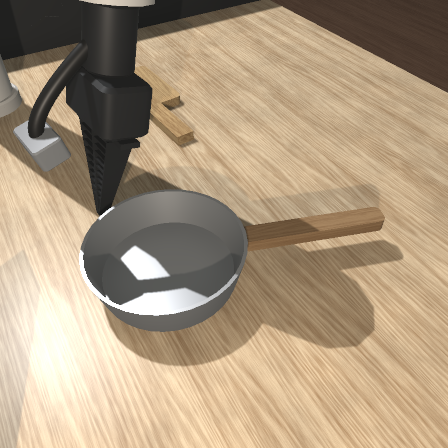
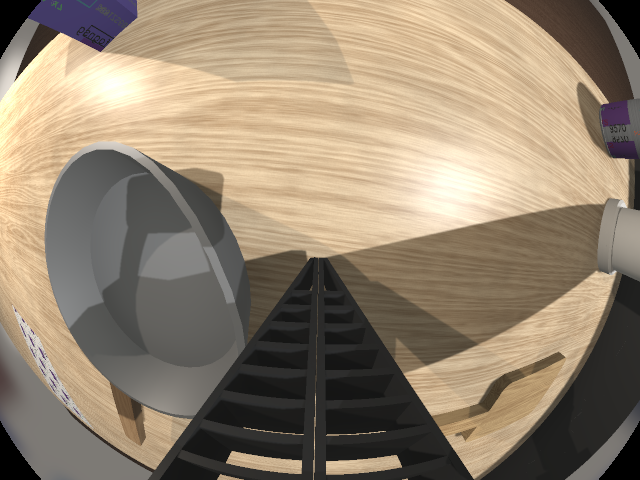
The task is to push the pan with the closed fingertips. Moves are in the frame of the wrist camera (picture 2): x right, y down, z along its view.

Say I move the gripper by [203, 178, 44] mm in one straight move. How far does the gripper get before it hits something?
About 214 mm

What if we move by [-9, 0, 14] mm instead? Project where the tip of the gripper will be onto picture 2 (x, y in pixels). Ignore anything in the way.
[301, 265]

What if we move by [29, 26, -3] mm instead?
[381, 325]

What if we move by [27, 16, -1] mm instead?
[378, 302]
